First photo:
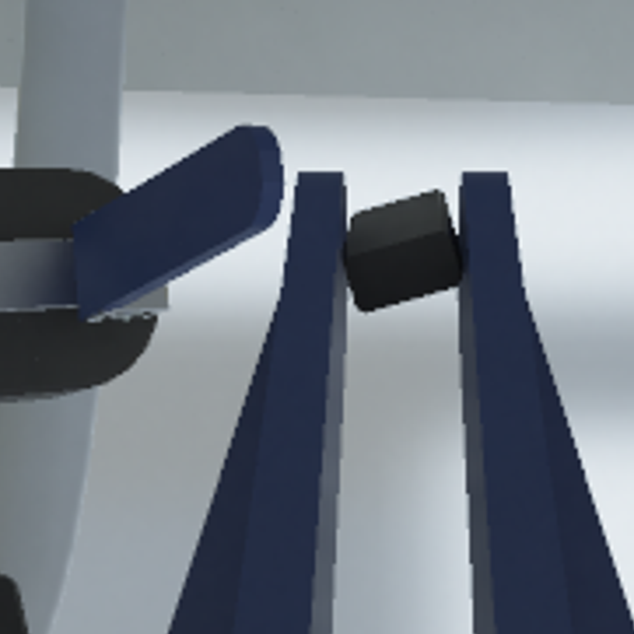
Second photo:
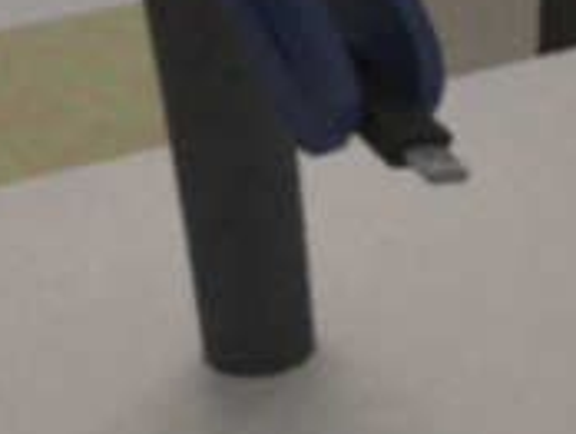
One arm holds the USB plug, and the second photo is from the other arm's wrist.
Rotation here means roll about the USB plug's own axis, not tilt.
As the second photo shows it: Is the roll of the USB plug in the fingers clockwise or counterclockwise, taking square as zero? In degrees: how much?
Clockwise, 16°
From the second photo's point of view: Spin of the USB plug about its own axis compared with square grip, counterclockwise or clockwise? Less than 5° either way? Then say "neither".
Clockwise
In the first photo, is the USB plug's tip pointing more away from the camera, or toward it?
Away
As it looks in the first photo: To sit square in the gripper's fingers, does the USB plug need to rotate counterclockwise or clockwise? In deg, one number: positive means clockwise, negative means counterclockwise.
16
